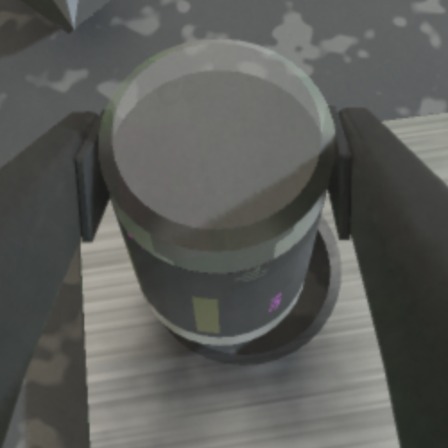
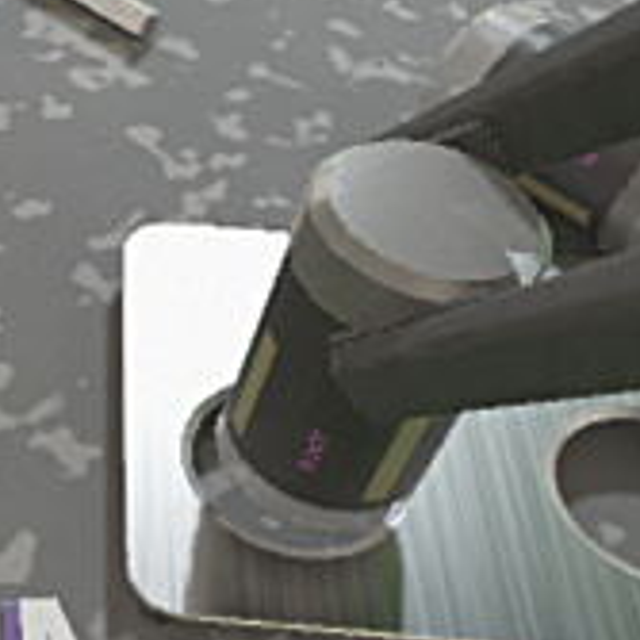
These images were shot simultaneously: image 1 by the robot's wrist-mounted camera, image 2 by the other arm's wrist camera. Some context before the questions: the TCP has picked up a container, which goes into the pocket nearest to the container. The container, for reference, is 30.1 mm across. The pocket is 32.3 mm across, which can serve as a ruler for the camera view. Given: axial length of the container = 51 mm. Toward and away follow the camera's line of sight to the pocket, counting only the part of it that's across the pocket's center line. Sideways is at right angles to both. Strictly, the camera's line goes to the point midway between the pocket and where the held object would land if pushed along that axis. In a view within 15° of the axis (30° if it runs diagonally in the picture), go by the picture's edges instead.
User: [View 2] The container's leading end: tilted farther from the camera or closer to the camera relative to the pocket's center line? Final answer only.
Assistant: Closer

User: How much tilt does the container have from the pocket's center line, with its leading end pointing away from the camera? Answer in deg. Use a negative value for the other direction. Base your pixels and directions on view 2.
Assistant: -2

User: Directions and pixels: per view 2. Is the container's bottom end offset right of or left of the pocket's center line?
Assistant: Right

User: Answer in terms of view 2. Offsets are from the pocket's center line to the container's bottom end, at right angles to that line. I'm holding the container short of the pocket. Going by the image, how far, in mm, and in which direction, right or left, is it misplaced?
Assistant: 2 mm, right

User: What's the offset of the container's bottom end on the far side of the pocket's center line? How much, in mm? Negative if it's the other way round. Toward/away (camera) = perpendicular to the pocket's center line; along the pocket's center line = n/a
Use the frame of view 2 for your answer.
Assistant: -4

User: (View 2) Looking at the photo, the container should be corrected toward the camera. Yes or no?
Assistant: No

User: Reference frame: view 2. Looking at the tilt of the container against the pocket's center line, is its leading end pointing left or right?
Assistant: Left

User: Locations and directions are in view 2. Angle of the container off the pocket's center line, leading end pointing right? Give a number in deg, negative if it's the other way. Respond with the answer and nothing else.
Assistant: -2
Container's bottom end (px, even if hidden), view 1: (221, 262)
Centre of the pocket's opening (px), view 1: (243, 265)
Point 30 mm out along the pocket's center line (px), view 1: (242, 194)
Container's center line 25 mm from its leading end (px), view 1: (219, 209)
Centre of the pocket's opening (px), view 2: (294, 461)
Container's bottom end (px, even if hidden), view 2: (310, 461)
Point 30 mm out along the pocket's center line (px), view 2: (345, 331)
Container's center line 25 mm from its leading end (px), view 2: (364, 350)
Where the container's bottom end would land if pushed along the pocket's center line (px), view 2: (301, 483)
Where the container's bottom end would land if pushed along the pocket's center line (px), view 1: (222, 273)
